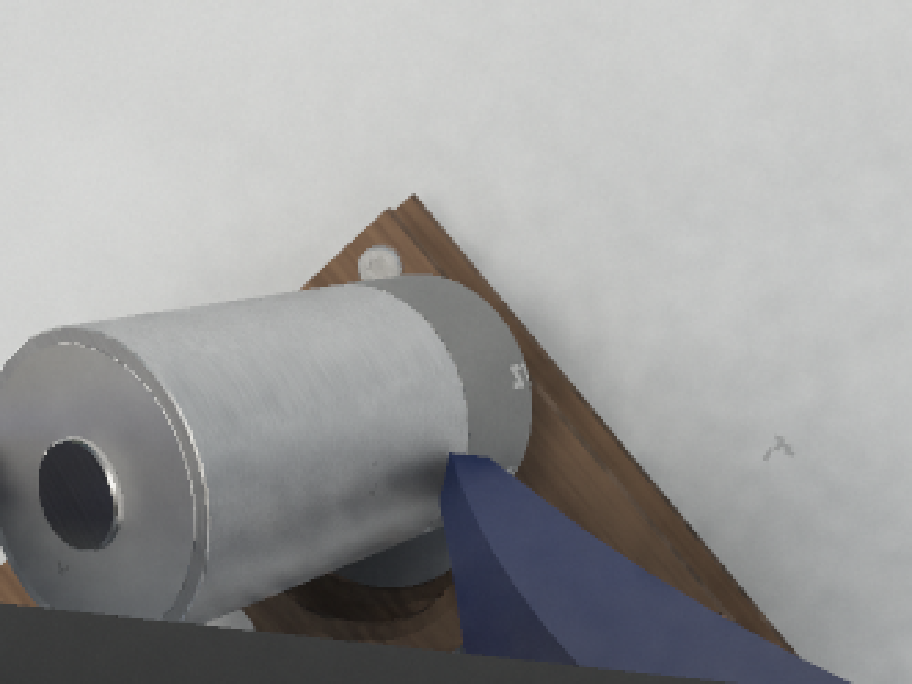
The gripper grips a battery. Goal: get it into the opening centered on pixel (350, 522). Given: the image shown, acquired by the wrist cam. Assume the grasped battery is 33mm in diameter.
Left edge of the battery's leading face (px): (324, 381)
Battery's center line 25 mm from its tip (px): (307, 431)
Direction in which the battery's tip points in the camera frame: [0.64, -0.24, 0.73]
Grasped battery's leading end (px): (422, 399)
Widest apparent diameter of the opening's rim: 235 px
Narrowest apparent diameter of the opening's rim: 211 px

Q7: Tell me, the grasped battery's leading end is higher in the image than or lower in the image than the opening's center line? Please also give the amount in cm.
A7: 2.36 cm higher
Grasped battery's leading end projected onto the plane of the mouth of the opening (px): (441, 377)

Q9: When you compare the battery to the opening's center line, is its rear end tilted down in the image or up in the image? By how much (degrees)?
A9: 3.8° up

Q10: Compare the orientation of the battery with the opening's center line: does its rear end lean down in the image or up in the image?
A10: Up
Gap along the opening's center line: 1.16 cm
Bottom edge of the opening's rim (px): (347, 628)
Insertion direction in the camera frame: [0.33, -0.37, 0.87]

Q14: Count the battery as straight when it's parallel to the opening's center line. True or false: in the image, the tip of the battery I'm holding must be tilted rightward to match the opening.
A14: False

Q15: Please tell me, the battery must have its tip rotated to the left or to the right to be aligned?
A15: To the left.
